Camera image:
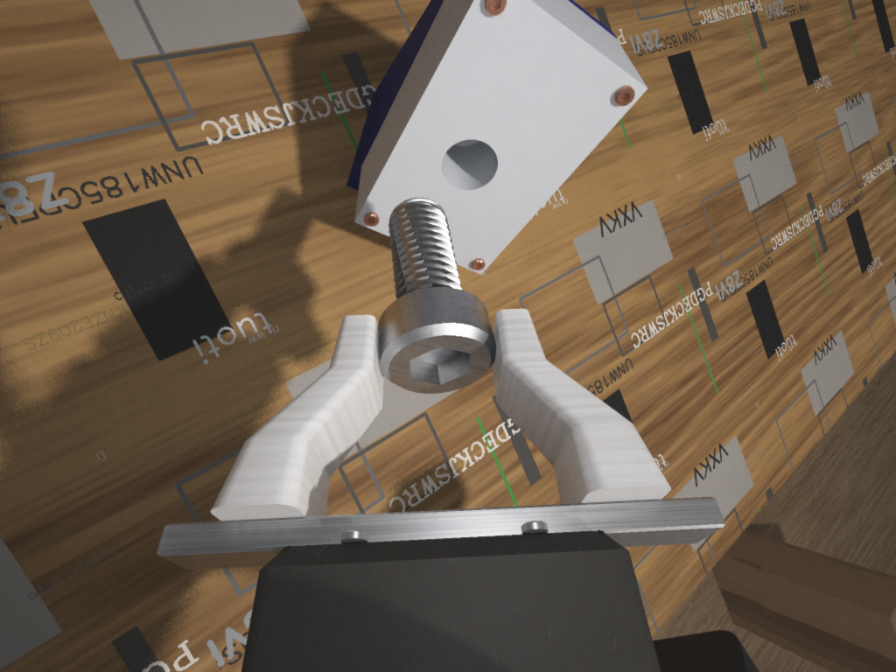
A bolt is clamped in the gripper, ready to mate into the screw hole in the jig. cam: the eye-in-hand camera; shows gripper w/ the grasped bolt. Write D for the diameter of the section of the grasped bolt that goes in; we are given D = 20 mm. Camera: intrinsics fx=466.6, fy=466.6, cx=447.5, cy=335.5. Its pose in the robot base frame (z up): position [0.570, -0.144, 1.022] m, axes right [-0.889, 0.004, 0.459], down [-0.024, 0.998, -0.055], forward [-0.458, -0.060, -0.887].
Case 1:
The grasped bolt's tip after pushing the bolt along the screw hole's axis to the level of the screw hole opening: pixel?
(417, 166)

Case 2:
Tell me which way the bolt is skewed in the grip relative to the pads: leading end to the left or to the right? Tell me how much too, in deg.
5.2 degrees left

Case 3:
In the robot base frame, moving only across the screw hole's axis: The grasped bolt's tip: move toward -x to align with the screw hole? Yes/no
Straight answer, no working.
Yes

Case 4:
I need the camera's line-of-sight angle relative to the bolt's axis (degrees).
38.9

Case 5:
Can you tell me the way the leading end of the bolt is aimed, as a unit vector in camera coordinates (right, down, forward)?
[-0.14, -0.79, 0.60]

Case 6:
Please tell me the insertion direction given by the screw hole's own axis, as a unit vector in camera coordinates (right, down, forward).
[-0.04, -0.79, 0.61]

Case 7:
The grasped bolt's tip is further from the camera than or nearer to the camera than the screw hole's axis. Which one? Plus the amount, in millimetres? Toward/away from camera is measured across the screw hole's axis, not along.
1.1 mm nearer

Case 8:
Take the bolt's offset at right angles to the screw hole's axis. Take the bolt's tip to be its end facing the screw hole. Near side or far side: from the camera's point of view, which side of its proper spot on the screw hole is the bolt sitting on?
Near side

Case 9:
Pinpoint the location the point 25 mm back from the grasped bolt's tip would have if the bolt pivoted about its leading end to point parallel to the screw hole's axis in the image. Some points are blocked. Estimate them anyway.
(417, 273)

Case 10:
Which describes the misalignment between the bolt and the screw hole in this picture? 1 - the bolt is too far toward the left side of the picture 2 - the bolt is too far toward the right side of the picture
1

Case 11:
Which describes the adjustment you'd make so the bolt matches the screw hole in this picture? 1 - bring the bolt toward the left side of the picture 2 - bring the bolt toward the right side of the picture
2

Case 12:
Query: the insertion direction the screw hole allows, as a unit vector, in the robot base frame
[-0.23, -0.83, -0.51]

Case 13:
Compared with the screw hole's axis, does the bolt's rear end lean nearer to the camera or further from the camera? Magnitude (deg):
0.3 degrees further

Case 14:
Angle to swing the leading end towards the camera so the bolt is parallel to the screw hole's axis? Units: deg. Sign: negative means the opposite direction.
-0.3

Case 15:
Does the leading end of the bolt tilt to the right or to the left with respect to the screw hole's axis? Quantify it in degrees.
5.8 degrees left

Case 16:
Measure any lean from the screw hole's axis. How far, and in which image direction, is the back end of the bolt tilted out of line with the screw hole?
5.8° to the right

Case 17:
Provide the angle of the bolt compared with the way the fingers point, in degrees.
5.2

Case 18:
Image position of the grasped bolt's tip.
(417, 220)

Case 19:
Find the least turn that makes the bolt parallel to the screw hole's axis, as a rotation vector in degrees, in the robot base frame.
[-2, 3, -4]

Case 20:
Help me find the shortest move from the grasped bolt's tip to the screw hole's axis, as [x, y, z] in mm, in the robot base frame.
[-17.8, -0.3, 8.4]

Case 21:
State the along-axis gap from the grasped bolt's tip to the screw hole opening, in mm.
31.9
